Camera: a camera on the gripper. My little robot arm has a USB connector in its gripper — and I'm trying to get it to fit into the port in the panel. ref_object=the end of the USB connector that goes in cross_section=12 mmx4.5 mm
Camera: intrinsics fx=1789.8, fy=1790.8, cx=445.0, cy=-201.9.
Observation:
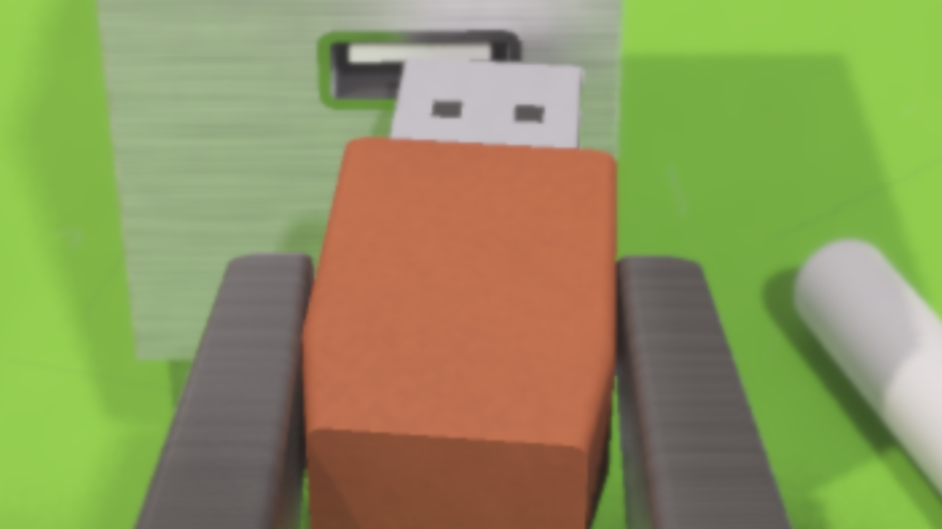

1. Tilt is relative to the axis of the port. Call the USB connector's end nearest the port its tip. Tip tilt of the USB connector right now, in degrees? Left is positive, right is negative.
-5°
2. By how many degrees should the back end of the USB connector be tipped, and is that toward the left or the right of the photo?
5°, toward the right.
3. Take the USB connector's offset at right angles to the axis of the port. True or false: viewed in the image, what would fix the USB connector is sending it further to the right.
False
